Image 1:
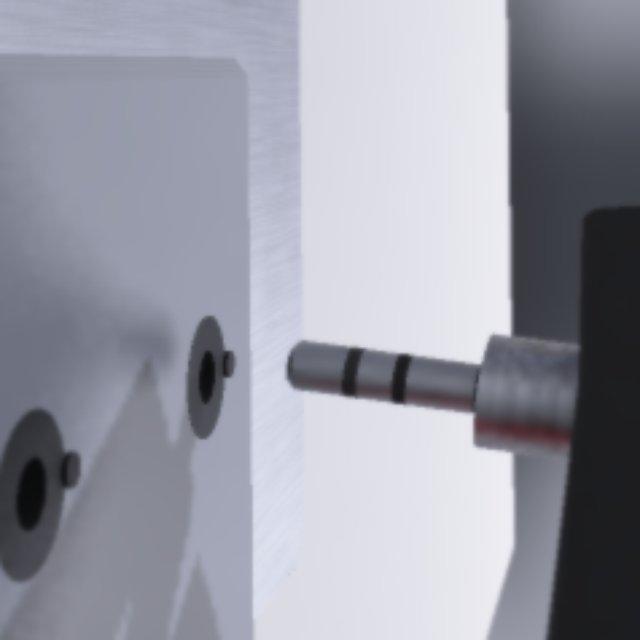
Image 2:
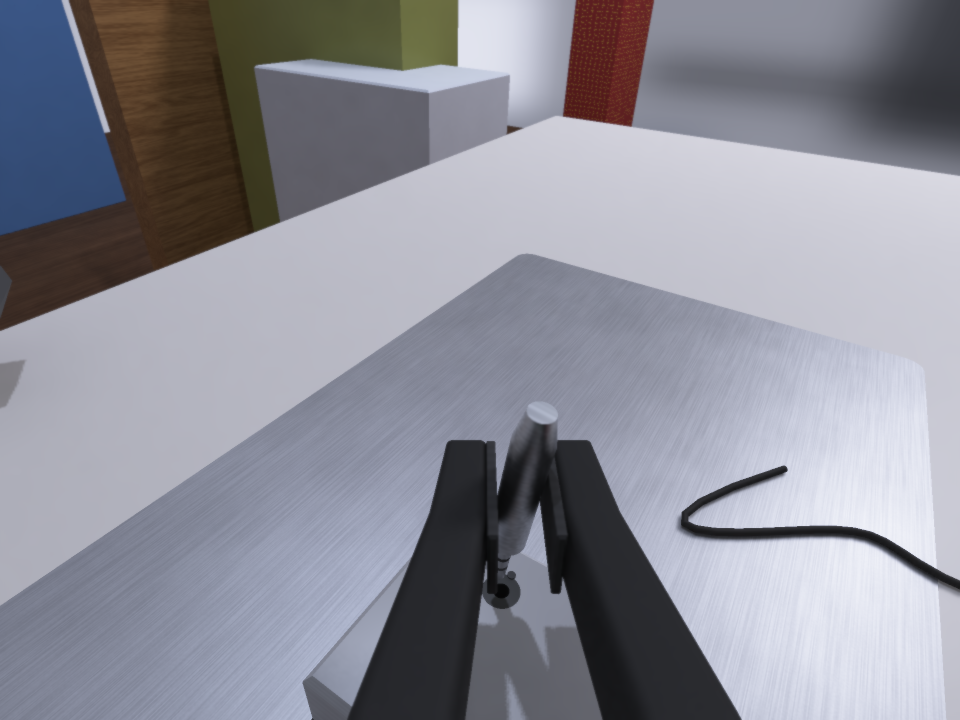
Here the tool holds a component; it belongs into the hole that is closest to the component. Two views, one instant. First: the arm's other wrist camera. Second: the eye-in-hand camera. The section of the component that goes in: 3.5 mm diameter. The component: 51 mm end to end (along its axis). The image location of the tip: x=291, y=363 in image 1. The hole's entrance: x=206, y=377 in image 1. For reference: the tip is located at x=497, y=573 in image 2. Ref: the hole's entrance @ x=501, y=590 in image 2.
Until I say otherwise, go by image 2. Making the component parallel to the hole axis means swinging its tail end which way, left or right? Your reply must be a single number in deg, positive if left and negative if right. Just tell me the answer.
5.7
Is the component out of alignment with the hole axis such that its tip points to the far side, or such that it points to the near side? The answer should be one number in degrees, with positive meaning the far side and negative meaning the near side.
5.0
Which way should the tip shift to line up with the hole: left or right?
right
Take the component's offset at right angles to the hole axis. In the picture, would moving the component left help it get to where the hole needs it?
No
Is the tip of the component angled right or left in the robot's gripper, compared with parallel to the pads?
left
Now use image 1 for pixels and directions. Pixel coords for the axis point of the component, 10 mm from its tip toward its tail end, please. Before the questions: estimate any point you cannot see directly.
x=428, y=382
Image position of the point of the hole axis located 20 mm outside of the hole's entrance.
x=483, y=377
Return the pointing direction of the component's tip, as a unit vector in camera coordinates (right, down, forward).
[-0.99, -0.12, 0.09]
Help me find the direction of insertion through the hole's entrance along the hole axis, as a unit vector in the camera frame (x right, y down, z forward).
[-1.00, 0.01, 0.05]
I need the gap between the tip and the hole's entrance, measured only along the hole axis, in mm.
6
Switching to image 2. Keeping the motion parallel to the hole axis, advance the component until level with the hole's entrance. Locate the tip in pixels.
x=495, y=590
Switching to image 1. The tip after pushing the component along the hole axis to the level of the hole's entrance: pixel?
x=203, y=363
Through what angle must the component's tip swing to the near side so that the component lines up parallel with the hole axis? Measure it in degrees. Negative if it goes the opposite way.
0.5
